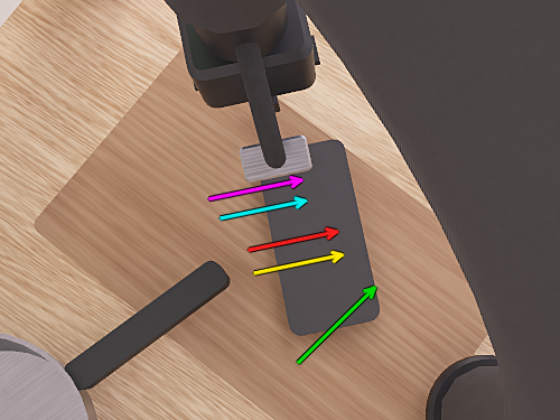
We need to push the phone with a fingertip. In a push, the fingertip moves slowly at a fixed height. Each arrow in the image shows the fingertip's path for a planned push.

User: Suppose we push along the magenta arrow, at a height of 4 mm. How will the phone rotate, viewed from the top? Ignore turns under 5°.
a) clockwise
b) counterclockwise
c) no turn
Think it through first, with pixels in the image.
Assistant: The push goes from (209, 198) to (300, 180).
In the image, it goes mostly right.
The center of mass is at (317, 236).
The push's line passes above the center of mass.
Pushing right, above the center of mass, turns it clockwise.
Answer: a
